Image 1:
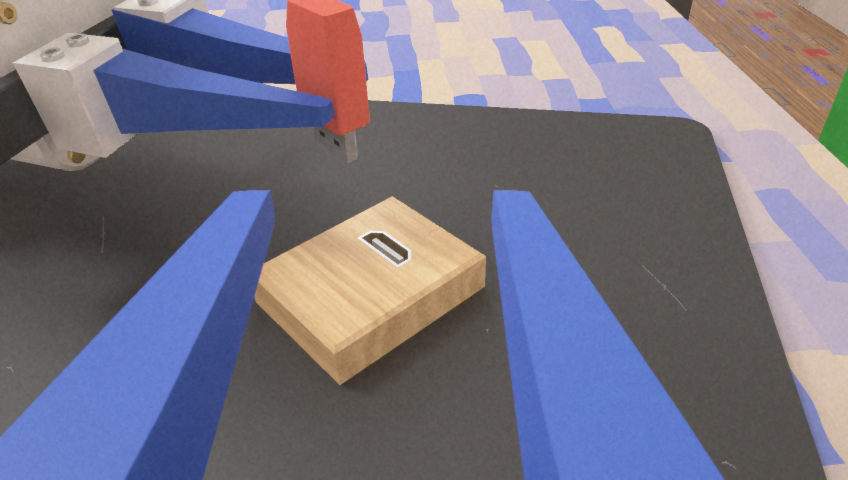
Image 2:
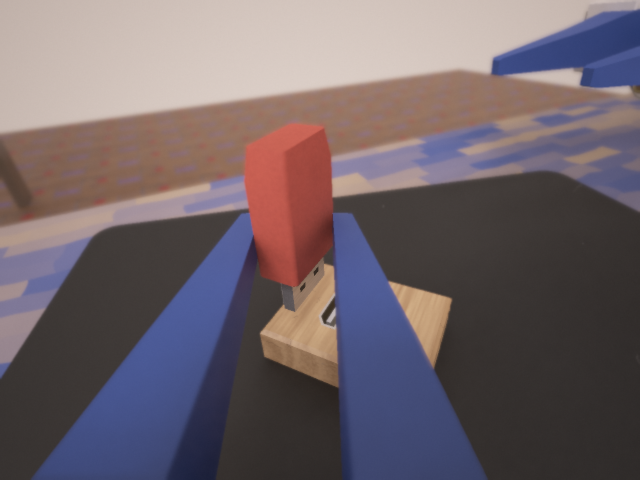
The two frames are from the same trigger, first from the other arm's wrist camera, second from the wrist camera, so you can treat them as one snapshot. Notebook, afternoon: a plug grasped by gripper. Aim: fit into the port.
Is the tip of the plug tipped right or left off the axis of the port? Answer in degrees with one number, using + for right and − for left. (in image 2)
0.0
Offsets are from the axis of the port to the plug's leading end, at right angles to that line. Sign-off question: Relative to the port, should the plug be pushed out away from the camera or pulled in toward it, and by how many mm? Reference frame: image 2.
Out away from the camera, 15.0 mm
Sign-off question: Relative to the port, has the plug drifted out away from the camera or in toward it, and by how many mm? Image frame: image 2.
In toward the camera, 15.0 mm
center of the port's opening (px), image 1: x=387, y=246
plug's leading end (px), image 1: x=338, y=150
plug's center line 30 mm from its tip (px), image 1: x=323, y=32
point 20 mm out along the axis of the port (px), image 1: x=381, y=180
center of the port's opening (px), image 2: x=336, y=307
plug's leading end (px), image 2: x=302, y=290
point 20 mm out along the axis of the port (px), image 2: x=334, y=254
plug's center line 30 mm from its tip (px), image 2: x=290, y=170
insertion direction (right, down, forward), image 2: [0.05, 0.83, 0.55]
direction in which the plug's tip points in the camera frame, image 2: [0.05, 0.83, 0.55]
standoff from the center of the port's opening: 20.8 mm
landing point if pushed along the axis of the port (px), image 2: x=308, y=349
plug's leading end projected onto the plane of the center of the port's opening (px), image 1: x=347, y=216
